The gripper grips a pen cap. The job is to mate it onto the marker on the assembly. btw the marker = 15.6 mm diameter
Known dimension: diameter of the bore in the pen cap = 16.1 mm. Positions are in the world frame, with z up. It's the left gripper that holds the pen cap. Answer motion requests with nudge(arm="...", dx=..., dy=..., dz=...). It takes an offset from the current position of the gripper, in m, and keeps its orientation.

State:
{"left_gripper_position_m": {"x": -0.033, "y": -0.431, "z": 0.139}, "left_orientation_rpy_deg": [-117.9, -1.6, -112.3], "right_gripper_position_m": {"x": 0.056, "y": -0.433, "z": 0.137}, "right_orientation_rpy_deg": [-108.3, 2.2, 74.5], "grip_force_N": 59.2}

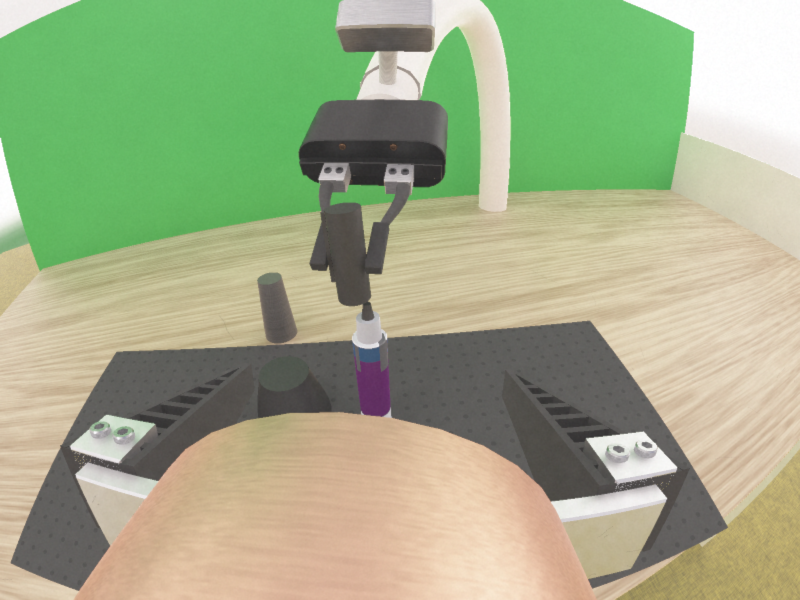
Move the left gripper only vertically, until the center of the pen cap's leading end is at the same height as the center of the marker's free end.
nudge(arm="left", dx=0.000, dy=0.000, dz=-0.002)
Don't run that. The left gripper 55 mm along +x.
nudge(arm="left", dx=0.055, dy=0.000, dz=0.000)
